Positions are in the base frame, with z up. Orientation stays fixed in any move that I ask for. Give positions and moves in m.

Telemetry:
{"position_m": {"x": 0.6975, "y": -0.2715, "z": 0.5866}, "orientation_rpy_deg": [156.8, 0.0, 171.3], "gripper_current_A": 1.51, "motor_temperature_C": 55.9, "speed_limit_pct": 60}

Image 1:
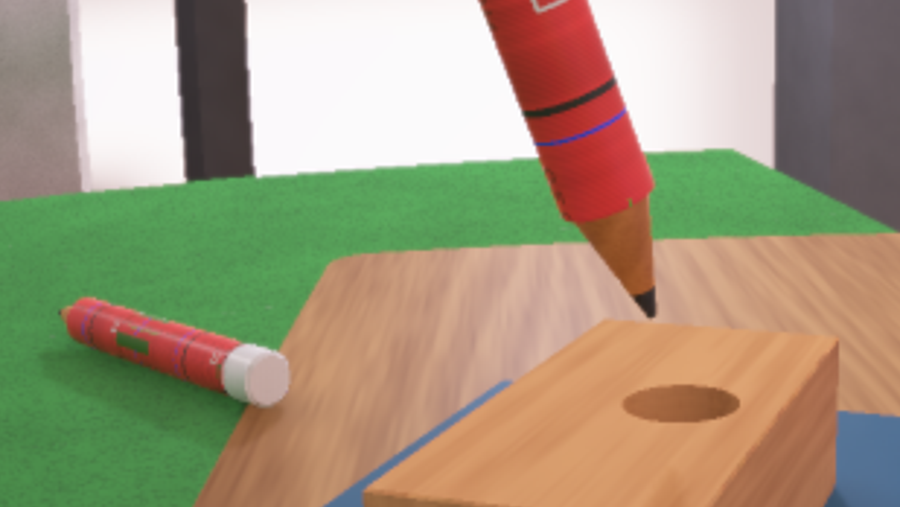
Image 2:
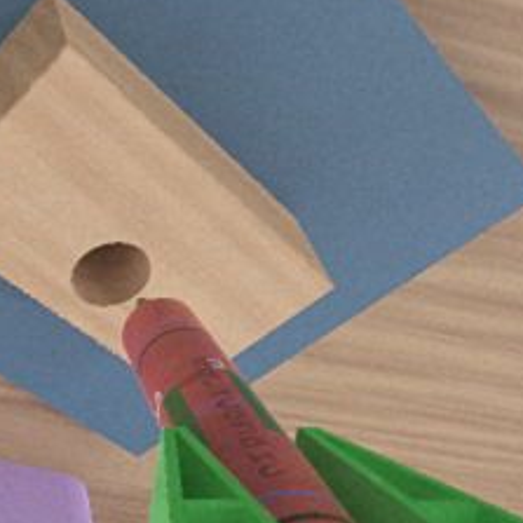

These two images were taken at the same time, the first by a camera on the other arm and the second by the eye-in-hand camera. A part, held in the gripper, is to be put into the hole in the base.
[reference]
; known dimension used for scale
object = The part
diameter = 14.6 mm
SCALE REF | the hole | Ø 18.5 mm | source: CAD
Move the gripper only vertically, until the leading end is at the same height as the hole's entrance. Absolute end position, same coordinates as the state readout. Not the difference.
{"x": 0.6975, "y": -0.2715, "z": 0.5732}
